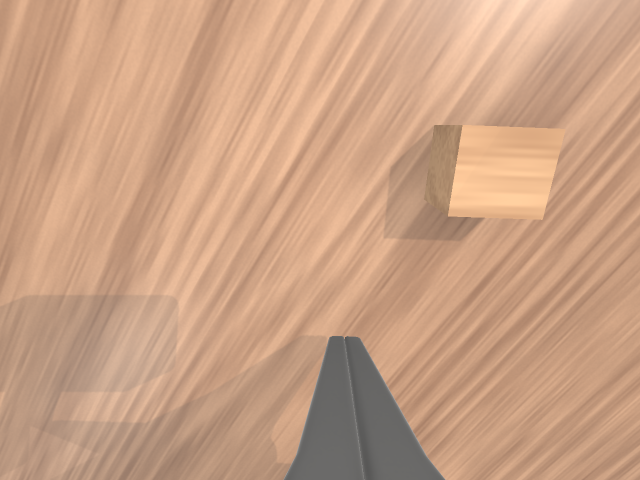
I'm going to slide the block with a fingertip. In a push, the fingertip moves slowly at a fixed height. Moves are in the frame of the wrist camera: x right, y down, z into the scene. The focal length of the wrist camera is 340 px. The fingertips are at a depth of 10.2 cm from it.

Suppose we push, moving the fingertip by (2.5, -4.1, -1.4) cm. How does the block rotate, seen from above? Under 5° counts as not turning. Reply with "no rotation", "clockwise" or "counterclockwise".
clockwise

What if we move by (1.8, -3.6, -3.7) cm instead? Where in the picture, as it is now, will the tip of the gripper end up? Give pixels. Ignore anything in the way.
(453, 210)

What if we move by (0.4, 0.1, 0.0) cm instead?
(358, 345)

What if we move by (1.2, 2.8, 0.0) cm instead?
(384, 436)
